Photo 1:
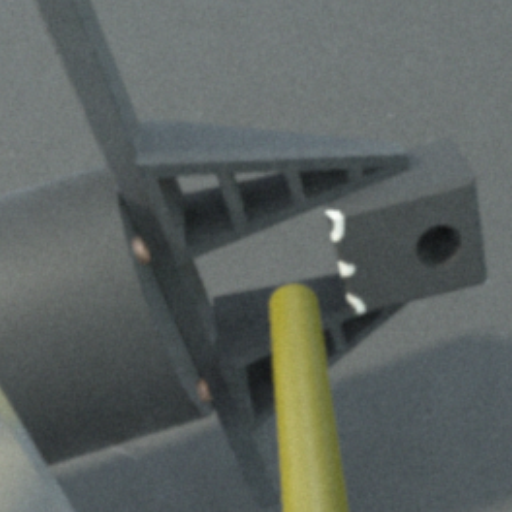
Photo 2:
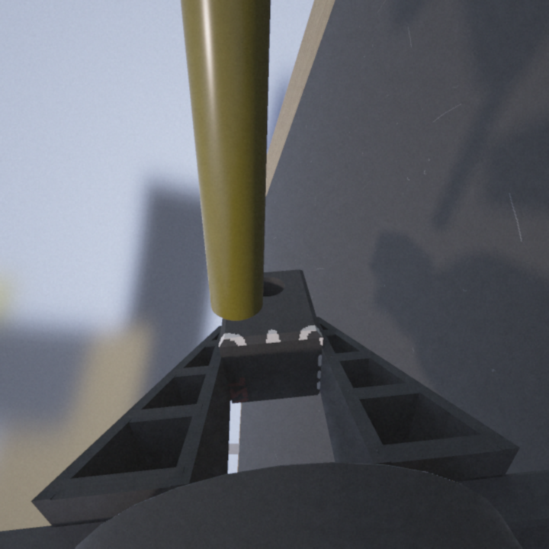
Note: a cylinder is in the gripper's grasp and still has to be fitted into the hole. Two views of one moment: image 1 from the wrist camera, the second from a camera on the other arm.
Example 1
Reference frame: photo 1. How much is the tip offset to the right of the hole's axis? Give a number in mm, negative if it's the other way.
-30

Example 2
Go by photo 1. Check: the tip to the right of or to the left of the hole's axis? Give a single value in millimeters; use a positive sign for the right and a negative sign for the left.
-30

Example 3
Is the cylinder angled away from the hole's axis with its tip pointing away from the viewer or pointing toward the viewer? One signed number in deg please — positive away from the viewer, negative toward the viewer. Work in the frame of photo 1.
-6

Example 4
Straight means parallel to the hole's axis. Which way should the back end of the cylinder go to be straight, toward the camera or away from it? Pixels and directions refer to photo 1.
Toward the camera, by 6°.
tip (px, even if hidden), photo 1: (293, 302)
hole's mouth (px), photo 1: (439, 247)
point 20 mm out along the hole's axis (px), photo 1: (460, 295)
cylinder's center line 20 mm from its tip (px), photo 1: (301, 373)
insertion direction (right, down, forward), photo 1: [-0.08, -0.60, 0.79]
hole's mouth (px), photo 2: (268, 286)
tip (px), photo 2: (237, 306)
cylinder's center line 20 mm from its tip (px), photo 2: (233, 186)
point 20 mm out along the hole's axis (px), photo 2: (262, 222)
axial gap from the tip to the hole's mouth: 18 mm
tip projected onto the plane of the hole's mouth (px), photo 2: (248, 373)
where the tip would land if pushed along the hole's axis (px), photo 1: (291, 258)

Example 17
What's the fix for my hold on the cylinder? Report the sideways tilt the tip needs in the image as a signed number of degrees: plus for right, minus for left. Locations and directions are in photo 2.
6°
